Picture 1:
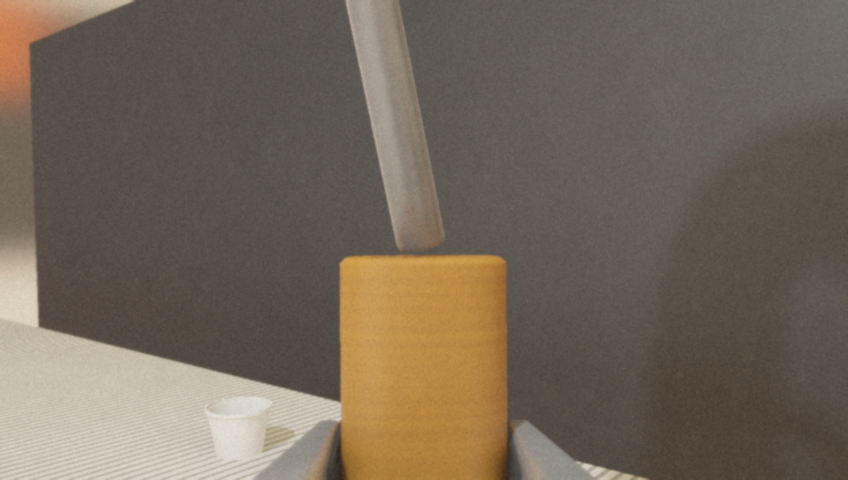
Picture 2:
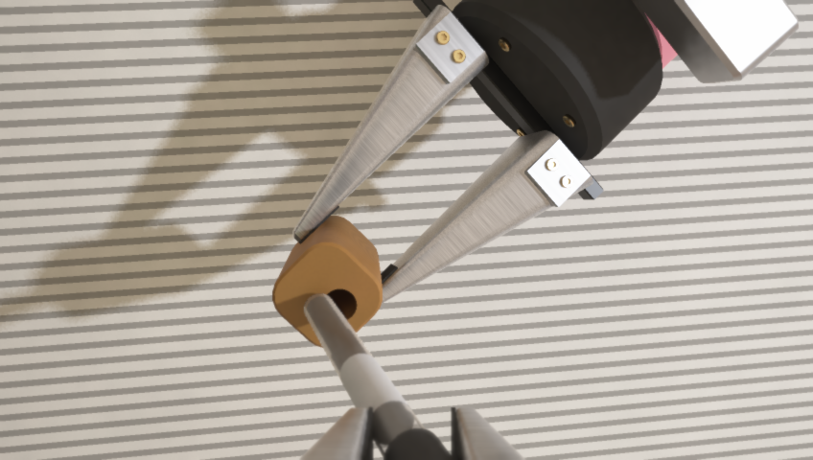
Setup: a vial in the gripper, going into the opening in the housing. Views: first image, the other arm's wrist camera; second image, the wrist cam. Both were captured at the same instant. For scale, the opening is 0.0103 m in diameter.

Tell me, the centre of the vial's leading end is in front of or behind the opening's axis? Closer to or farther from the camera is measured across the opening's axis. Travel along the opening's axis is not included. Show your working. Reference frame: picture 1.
Picture 1: leading end at (421, 245), opening at (397, 257)
Picture 2: leading end at (318, 307), opening at (339, 305)
Let g be the gap along the axis, d the offset away from picture 1's camera, and s the offset to the right in picture 1
s ≈ 4.4 mm
In picture 1 it looks 2.2 mm out along the axis: 1.0 g + 0.02 d = 2.2
In picture 2 it looks 1.2 mm out along the axis: 0.29 g + 0.74 d - 0.6 s = 1.2
Solving: g = 2.1 mm, d = 4.4 mm
So: Behind
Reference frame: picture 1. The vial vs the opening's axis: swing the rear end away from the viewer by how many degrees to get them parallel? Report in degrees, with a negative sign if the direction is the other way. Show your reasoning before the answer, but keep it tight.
If it were straight, the vial would be seen about 90° from end-on
It's seen about 80° from end-on
Its rear end leans 90 - 80 = 10° toward the viewer, so its leading end points away from the viewer
So: 10
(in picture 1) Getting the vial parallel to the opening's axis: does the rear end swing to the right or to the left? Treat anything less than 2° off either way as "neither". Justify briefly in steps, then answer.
Leading end at (421, 245)
30 mm back along its center line: (389, 84)
If it were straight, that would be at (420, 85)
The difference has a component of 31.3 px to the left
At about 5.44 px/mm, that's 31.3 / 5.44 = 5.8 mm
Its rear end leans asin(5.8 / 30) = 11° that way, so its leading end points to the right
So: Right
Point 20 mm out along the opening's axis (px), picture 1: (396, 146)
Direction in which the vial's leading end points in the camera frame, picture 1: [0.19, 0.97, 0.17]
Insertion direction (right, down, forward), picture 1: [0.01, 1.00, 0.00]
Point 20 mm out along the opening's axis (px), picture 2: (337, 326)
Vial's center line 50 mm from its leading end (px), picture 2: (360, 373)
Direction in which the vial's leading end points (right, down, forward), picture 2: [-0.32, -0.19, 0.93]
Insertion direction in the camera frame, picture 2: [-0.07, -0.18, 0.98]
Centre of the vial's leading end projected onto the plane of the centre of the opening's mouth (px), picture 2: (318, 305)
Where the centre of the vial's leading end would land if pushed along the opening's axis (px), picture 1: (421, 256)
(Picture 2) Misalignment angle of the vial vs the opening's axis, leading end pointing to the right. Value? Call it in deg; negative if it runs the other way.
-15
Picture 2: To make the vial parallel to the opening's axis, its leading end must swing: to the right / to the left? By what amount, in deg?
Right, 15°
